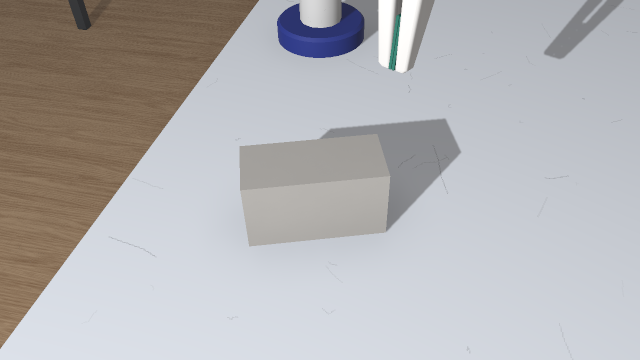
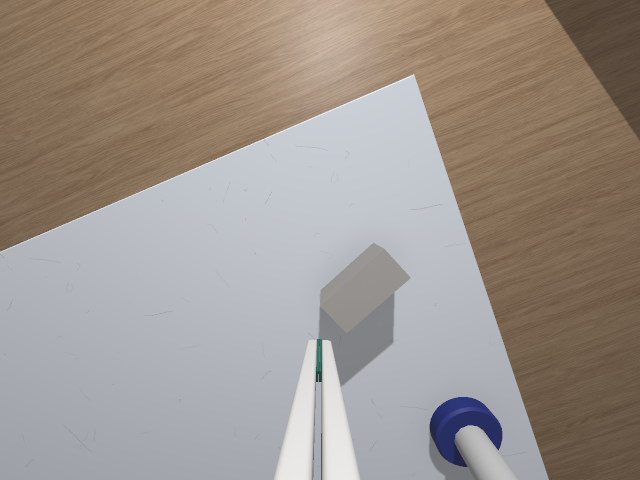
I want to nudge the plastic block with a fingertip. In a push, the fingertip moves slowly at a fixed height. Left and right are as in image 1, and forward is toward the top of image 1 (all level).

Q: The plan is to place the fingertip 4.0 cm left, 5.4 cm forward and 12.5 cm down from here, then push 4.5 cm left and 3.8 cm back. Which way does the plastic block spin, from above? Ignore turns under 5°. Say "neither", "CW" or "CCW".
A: CCW
